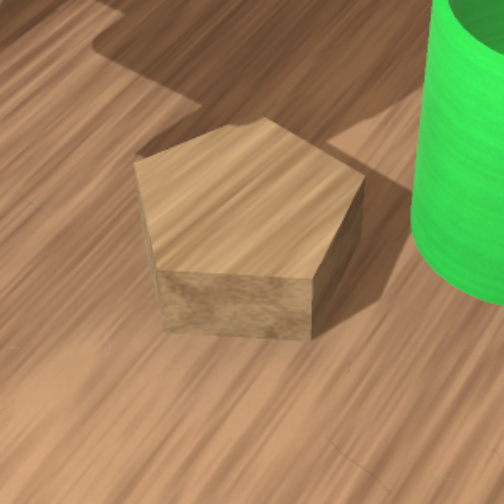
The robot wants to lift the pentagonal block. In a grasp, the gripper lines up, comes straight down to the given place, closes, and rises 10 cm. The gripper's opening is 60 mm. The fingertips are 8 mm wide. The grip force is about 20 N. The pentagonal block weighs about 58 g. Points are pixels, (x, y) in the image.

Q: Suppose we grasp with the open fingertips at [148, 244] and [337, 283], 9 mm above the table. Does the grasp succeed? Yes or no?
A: No
